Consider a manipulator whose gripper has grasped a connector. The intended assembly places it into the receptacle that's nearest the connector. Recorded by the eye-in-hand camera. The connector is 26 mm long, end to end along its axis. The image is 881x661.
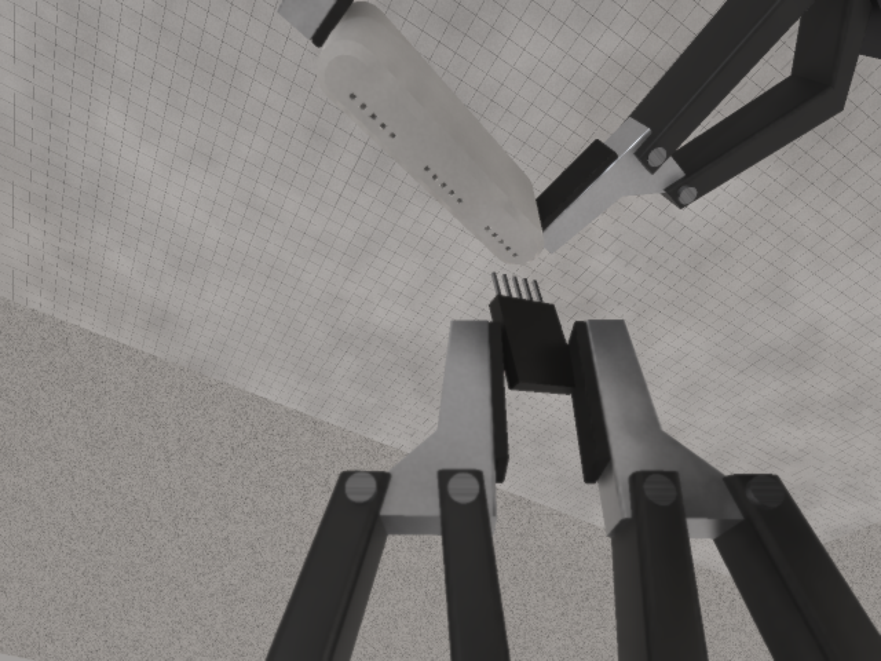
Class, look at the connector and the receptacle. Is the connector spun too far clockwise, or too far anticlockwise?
anticlockwise
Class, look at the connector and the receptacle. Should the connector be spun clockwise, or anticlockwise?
clockwise
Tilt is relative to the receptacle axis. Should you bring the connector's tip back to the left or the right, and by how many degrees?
The right, 6°
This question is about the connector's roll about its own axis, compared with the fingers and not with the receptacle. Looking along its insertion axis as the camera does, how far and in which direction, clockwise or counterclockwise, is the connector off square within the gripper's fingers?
It's 26° clockwise off square in the fingers.
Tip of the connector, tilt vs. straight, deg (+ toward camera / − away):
12°
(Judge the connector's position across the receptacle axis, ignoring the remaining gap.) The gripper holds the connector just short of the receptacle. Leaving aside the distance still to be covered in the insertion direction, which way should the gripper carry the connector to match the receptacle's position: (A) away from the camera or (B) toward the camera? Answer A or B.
A
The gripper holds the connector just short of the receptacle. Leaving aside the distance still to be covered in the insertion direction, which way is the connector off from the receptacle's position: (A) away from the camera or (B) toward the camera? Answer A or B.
B
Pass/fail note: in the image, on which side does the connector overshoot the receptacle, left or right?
Right
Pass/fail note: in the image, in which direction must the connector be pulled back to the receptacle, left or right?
Left
